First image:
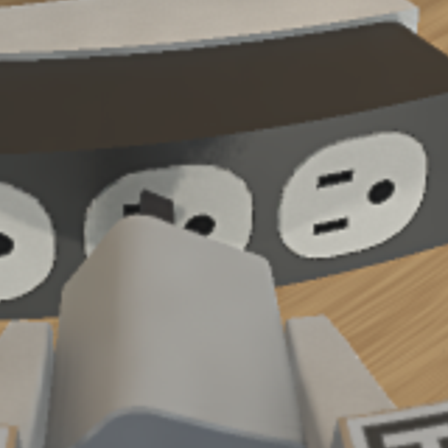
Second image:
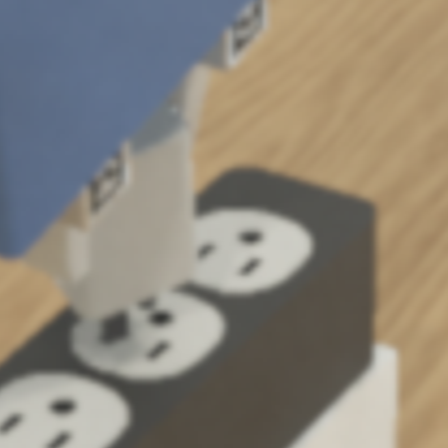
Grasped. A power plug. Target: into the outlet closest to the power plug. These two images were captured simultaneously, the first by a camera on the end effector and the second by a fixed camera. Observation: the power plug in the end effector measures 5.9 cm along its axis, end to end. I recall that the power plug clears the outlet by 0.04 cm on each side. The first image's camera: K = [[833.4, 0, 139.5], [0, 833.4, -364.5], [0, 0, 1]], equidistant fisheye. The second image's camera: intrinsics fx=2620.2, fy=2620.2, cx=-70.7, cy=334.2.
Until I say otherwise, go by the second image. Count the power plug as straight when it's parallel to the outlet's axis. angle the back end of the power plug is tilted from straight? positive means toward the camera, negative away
+12°
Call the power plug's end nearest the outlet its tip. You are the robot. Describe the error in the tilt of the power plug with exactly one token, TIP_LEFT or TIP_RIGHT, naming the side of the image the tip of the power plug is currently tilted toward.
TIP_RIGHT
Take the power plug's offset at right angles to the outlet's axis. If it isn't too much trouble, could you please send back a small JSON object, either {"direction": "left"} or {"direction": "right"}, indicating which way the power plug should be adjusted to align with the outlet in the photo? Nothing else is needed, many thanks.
{"direction": "right"}
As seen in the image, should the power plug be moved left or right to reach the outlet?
Right
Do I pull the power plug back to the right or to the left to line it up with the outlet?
right
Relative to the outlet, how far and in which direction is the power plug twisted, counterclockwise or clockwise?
It's twisted 29° clockwise.
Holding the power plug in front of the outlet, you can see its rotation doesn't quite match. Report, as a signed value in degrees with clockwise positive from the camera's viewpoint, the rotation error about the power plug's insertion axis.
+29 degrees
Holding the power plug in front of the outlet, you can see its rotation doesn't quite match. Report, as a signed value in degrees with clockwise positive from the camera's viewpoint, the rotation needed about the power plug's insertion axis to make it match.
-29 degrees
